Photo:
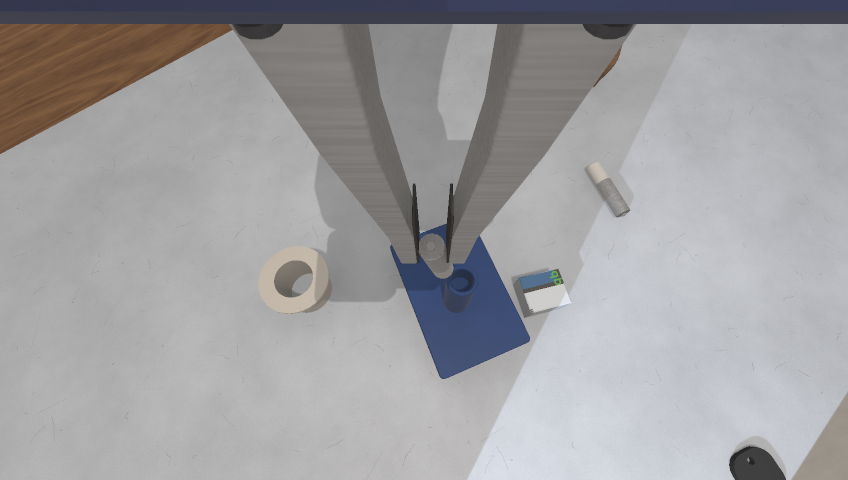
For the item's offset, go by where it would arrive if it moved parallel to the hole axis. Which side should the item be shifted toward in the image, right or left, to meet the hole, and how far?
Right, 10.6 mm
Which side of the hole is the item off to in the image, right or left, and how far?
Left, 10.6 mm
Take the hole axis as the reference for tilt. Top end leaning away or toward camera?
toward
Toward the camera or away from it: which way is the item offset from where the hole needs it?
Away
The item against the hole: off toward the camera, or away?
away
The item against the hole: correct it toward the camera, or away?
toward the camera
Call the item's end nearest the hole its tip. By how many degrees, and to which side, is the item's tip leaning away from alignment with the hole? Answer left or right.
6 degrees, right
